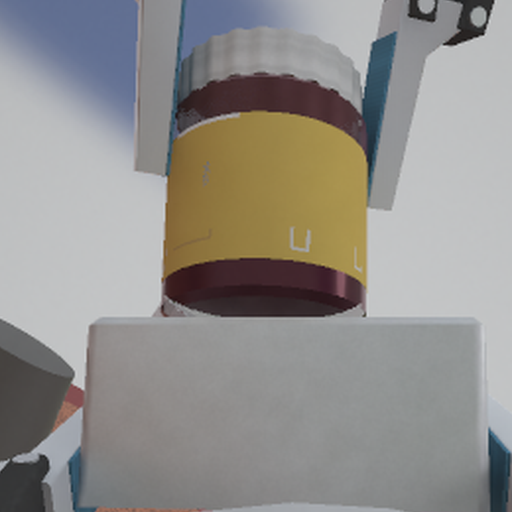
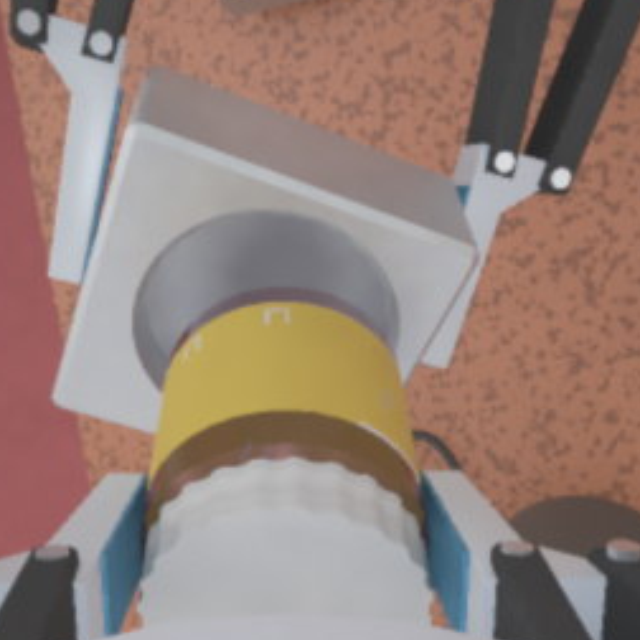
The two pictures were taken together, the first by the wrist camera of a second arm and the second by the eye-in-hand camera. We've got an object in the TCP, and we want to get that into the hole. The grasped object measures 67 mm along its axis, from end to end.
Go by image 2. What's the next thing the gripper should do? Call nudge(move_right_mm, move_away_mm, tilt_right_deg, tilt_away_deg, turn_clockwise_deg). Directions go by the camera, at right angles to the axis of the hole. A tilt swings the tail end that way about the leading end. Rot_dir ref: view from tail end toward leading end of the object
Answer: nudge(-4.0, -7.5, 0, 0, 0)

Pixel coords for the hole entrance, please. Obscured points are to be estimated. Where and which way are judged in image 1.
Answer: [285, 354]

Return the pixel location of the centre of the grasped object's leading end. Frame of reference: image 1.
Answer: [263, 324]

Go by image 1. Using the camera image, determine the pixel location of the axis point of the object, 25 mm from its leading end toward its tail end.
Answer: [266, 233]

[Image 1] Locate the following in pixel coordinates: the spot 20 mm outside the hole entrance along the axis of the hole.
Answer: [287, 277]

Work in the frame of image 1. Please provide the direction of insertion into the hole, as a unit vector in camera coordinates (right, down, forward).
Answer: [-0.02, 0.99, -0.16]

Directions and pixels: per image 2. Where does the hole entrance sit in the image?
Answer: [266, 334]

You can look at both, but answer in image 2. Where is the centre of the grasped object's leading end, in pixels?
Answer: [283, 384]

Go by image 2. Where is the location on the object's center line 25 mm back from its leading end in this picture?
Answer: [284, 455]

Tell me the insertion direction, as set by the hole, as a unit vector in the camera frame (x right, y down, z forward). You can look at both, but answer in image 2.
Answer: [-0.01, -0.65, 0.76]

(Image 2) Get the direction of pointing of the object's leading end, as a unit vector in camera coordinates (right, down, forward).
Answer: [-0.01, -0.65, 0.76]

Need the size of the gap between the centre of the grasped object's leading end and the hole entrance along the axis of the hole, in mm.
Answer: 9.2

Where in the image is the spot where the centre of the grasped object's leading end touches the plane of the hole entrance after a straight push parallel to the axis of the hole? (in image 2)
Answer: [283, 361]

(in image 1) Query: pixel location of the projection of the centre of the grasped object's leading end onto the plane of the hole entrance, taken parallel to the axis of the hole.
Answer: [262, 359]
